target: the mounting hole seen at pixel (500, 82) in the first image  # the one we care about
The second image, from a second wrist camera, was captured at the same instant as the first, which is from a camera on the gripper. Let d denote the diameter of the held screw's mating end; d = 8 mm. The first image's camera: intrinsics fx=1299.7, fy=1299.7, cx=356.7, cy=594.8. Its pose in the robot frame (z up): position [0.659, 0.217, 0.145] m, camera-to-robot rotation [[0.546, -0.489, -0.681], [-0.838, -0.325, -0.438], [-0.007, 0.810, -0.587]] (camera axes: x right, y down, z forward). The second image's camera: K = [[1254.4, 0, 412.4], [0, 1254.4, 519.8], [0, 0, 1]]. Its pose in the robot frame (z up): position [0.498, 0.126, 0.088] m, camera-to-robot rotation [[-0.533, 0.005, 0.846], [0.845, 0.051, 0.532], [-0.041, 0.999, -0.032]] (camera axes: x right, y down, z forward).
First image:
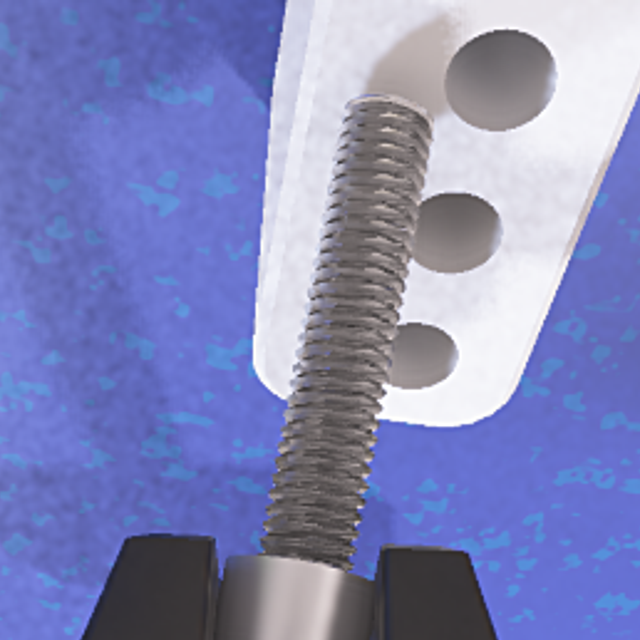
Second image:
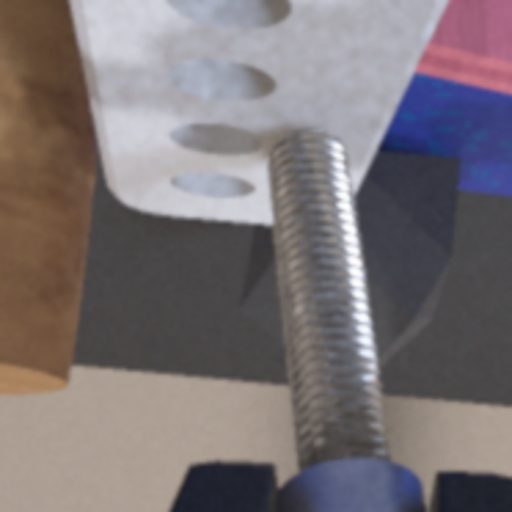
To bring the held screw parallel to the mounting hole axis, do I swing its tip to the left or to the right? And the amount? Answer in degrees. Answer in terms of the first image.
13° left

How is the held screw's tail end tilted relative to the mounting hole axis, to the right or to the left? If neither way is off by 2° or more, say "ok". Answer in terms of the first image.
left

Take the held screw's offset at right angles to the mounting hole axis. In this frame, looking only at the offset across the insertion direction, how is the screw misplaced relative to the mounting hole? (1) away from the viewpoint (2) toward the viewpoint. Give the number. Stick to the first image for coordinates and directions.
1

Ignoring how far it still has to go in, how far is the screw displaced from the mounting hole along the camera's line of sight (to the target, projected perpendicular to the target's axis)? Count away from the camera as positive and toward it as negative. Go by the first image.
+1.1 mm

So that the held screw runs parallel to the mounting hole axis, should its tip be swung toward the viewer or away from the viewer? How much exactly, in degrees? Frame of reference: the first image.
27° away
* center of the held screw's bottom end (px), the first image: (389, 117)
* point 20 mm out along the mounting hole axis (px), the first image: (516, 238)
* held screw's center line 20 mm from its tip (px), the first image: (346, 345)
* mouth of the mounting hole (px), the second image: (217, 140)
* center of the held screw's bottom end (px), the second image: (306, 156)
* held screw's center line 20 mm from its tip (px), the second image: (326, 317)
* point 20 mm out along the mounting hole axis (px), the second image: (207, 340)
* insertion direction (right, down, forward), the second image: [0.04, -1.00, 0.03]
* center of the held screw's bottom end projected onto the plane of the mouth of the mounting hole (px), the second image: (307, 136)
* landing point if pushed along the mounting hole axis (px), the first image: (389, 103)

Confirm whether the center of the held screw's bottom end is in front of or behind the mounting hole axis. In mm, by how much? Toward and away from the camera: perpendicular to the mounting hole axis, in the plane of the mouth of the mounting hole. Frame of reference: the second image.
3.4 mm in front

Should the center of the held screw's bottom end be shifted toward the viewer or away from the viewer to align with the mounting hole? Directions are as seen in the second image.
away
